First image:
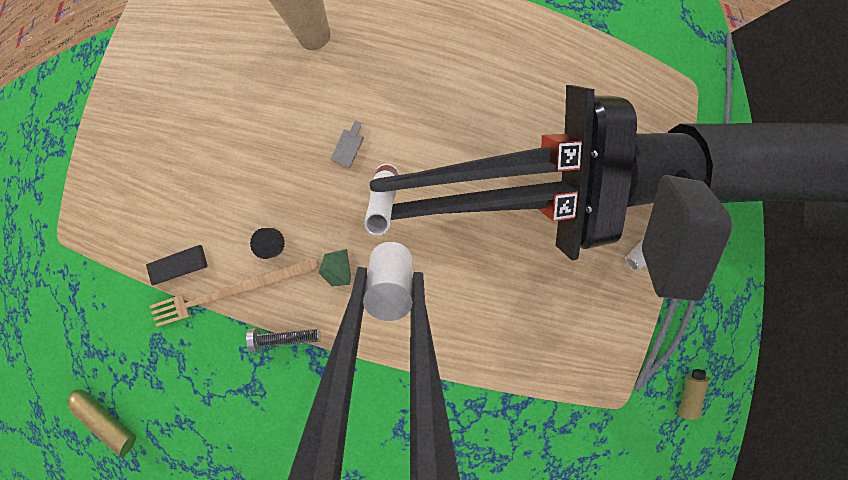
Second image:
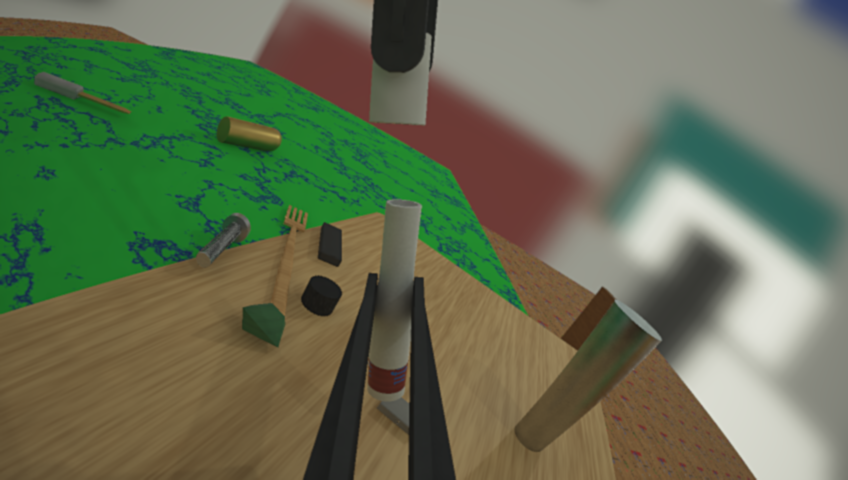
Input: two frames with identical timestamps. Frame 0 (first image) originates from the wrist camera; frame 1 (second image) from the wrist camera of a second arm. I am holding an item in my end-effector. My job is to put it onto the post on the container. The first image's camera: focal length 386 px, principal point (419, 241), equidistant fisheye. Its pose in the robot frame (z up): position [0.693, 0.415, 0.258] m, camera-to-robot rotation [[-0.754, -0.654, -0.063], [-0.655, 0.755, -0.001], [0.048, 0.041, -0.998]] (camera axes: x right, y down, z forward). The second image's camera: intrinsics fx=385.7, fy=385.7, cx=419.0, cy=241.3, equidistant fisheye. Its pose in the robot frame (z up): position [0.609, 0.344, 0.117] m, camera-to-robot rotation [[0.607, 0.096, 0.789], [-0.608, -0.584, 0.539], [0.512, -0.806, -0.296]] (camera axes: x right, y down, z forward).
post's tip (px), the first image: (376, 224)
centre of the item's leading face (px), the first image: (391, 259)
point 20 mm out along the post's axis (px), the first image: (372, 244)
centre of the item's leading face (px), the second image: (397, 123)
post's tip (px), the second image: (403, 203)
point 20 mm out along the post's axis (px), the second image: (410, 141)
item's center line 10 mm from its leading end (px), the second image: (399, 90)
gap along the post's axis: 25.0 mm
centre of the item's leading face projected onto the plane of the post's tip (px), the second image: (388, 206)
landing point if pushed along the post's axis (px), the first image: (393, 232)
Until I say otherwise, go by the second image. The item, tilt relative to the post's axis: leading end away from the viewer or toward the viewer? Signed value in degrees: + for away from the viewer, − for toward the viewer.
0
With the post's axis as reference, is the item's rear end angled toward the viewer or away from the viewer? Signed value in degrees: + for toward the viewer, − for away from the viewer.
0
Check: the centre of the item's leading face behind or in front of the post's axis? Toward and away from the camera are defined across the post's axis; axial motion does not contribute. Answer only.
in front
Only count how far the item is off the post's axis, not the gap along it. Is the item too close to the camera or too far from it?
Too close
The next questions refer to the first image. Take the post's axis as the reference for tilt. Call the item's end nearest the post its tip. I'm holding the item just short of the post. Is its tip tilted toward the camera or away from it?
Toward the camera.
